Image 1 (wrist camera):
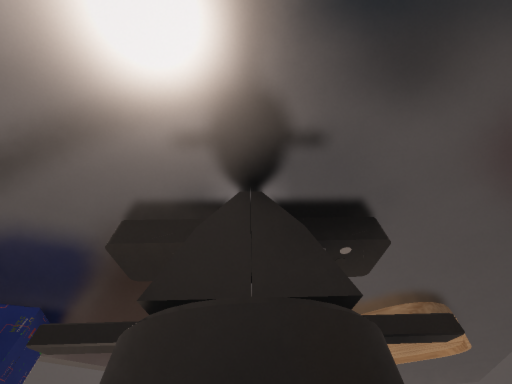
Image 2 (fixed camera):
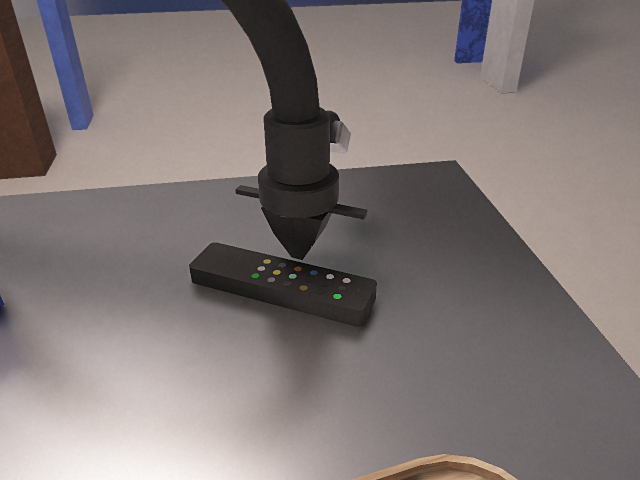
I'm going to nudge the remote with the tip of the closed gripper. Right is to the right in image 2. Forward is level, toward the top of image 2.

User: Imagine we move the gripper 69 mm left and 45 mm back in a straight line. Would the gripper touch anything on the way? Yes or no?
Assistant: Yes
